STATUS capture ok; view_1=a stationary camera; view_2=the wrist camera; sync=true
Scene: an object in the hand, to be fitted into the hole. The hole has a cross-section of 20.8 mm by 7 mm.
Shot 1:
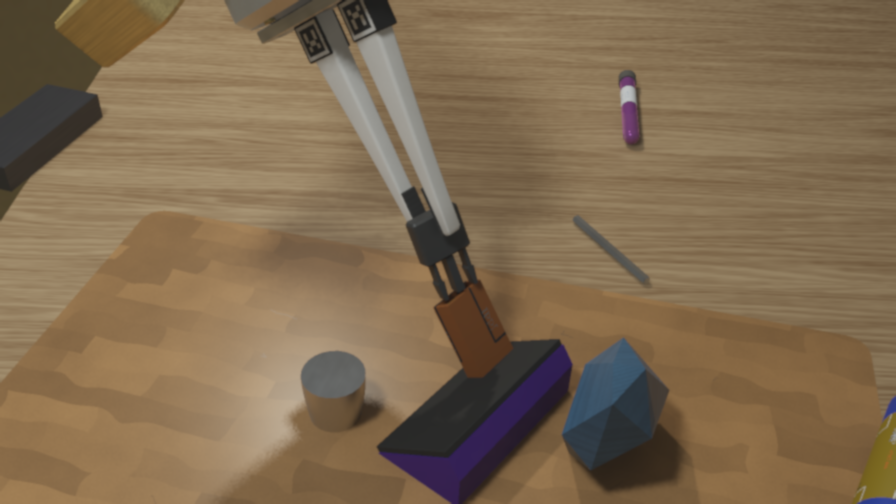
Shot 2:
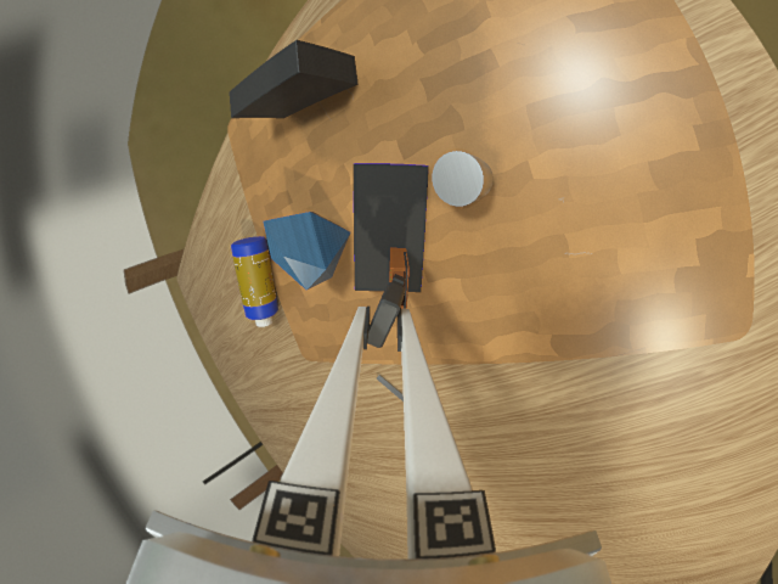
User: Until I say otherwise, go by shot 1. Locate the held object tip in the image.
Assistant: [459, 289]

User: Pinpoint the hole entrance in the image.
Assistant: [456, 292]

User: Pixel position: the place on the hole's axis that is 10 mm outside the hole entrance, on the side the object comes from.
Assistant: [447, 273]

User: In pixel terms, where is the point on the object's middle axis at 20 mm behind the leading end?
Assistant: [444, 251]

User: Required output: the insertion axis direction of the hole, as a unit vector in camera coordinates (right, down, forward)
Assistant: [0.42, 0.87, 0.25]

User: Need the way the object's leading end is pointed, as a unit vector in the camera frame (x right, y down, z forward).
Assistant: [0.32, 0.87, 0.37]

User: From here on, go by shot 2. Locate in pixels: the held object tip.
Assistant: [394, 289]

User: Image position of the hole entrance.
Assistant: [398, 289]

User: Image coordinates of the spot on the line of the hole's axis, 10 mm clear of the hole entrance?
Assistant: [399, 297]

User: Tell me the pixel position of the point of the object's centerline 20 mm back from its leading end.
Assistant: [388, 306]

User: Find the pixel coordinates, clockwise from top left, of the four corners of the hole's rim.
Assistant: [392, 271], [406, 271], [404, 306], [391, 305]

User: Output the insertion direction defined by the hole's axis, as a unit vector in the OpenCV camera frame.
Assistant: [0.02, -0.43, 0.90]

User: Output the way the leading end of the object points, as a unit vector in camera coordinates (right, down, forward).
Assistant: [0.18, -0.41, 0.89]

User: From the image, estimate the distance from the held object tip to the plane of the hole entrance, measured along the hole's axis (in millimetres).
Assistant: 1

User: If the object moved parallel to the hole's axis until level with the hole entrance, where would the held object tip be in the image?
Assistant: [394, 289]

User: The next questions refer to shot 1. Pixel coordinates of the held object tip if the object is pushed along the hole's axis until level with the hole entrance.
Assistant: [460, 292]

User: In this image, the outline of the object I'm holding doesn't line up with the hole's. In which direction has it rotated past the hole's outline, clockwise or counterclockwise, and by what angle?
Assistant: Clockwise, 20°.

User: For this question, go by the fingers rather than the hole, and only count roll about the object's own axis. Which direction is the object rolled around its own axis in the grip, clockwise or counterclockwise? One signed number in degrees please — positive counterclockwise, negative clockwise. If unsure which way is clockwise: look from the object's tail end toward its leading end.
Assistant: -18

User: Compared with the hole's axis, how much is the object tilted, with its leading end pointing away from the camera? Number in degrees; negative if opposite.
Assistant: 7

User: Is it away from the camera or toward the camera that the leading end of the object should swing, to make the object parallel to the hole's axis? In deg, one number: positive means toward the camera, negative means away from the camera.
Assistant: 7

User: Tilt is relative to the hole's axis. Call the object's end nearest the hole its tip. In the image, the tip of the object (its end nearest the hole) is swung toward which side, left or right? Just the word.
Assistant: left

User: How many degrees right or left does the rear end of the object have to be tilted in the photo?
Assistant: 5° left.

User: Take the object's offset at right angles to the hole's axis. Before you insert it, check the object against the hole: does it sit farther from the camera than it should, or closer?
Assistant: Closer
